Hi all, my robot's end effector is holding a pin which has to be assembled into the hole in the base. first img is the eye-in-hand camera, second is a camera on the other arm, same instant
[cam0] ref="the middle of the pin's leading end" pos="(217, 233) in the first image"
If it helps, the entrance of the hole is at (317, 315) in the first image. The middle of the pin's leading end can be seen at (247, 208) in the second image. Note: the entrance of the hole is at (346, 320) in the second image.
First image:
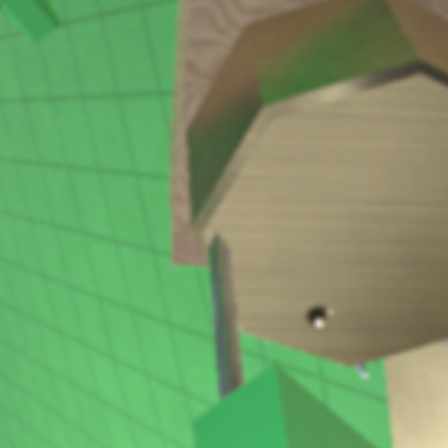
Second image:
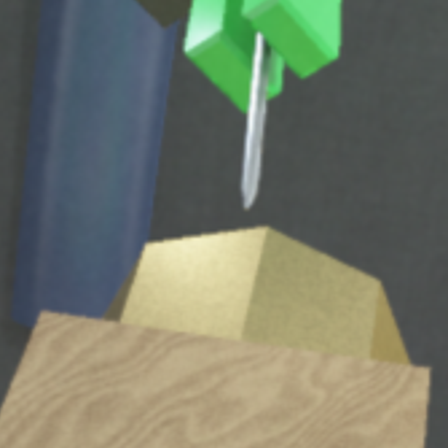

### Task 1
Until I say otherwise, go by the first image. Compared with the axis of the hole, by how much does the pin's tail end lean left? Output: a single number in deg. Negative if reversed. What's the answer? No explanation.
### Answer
-1
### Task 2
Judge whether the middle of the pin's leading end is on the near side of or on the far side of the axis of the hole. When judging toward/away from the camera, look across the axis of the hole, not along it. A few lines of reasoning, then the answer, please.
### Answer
The first image: tip at (217, 233), hole at (317, 315)
The second image: tip at (247, 208), hole at (346, 320)
Let g be the gap along the axis, d the offset away from the first image's camera, and s the offset to the right in the first image
s ≈ -15.2 mm
In the first image it looks -16.5 mm out along the axis: 0.69 g + 0.72 d + 0.05 s = -16.5
In the second image it looks -24.2 mm across the axis (right is positive): 0.97 d - 0.24 s = -24.2
Solving: g = 7.1 mm, d = -28.7 mm
Answer: near side
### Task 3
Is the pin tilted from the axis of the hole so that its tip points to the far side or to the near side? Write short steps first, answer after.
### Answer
Tip at (217, 233)
30 mm back along its center line: (227, 348)
If it were straight, that would be at (229, 364)
The difference has a component of 15.1 px to the near side
At about 5.12 px/mm, that's 15.1 / 5.12 = 2.9 mm
Its tail end leans asin(2.9 / 30) = 6° that way, so its tip points to the far side
Answer: far side
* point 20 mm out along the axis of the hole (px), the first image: (333, 392)
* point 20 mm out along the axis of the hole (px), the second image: (355, 259)
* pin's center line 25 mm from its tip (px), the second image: (254, 134)
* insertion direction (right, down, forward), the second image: [-0.03, 0.71, -0.71]
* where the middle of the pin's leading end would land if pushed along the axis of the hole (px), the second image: (241, 230)
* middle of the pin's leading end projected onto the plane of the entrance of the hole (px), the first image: (214, 208)
